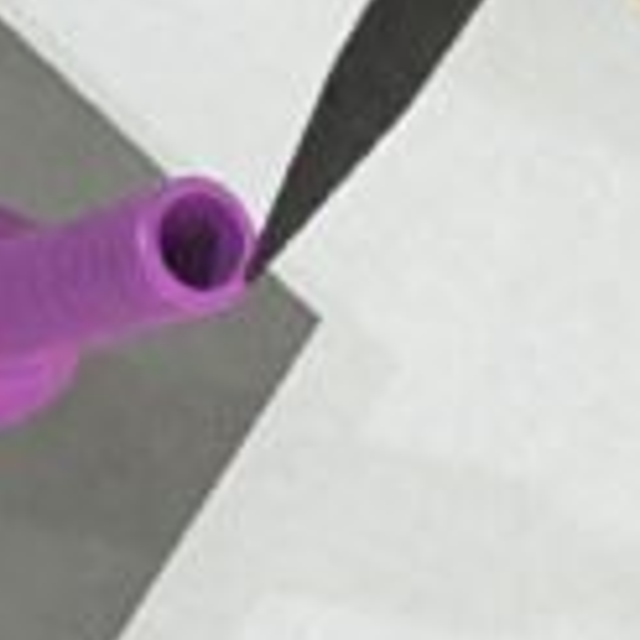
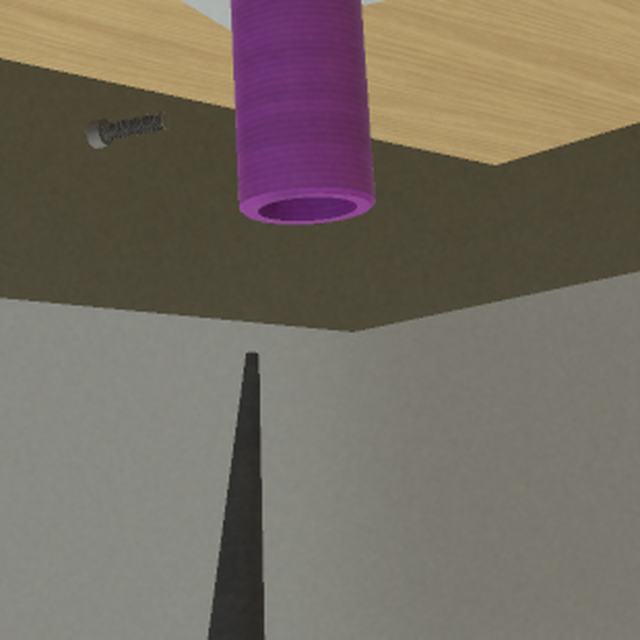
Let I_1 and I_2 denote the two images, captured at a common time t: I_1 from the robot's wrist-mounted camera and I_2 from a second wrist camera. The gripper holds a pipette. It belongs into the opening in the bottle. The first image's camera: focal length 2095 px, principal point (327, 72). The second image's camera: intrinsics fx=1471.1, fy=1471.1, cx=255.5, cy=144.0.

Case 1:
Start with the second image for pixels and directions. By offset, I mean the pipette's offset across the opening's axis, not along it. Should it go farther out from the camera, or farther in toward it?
Farther in toward the camera, 2 mm.
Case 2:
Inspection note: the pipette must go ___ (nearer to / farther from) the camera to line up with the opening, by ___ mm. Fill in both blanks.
Nearer to, 2 mm
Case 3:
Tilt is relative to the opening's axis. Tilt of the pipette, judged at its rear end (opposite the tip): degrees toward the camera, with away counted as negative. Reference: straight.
20°
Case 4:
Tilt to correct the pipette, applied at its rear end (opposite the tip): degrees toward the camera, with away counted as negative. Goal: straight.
-20°
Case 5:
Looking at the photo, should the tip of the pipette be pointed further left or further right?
It should be pointed further left.
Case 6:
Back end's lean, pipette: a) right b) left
b
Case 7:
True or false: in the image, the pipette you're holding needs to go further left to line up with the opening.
False
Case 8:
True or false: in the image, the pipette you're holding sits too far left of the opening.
True
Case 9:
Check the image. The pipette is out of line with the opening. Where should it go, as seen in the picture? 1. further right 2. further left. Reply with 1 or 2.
1
